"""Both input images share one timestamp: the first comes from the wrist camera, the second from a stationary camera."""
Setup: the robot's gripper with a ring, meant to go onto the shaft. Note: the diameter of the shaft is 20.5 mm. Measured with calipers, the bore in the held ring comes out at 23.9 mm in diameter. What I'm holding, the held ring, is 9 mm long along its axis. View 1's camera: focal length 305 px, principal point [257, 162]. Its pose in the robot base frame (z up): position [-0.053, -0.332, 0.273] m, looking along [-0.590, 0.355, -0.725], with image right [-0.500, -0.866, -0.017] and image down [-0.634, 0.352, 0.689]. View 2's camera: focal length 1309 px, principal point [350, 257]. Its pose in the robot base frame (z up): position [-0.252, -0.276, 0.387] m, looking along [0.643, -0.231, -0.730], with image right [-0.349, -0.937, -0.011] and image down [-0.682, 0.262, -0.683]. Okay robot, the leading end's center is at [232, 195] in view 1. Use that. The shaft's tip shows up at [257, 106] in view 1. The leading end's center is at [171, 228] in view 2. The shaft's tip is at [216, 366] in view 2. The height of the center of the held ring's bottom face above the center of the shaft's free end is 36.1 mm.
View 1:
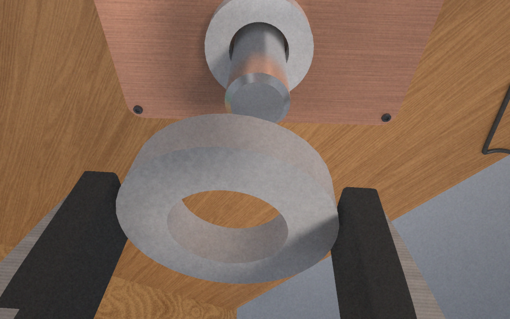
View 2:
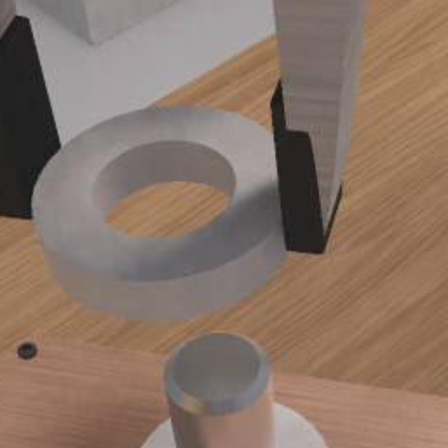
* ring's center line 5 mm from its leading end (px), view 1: [230, 213]
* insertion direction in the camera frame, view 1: [0.02, -0.69, 0.72]
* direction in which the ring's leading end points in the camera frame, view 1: [0.05, -0.67, 0.74]
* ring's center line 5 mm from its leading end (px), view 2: [167, 206]
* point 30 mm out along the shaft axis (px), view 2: [201, 257]
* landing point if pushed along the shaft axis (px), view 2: [192, 361]
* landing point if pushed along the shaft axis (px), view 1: [241, 105]
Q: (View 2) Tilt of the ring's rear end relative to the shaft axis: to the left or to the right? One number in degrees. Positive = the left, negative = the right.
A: 1
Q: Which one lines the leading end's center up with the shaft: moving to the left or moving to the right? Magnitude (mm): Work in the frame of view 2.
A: 4 mm right
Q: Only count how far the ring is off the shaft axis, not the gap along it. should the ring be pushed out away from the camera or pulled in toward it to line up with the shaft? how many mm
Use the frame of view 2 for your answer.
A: pulled in toward the camera, 2 mm
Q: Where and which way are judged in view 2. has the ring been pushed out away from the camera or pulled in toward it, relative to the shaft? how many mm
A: pushed out away from the camera, 2 mm
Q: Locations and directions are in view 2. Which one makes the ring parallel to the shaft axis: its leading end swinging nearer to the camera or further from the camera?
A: further
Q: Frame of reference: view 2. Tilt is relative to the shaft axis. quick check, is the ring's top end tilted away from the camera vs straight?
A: yes
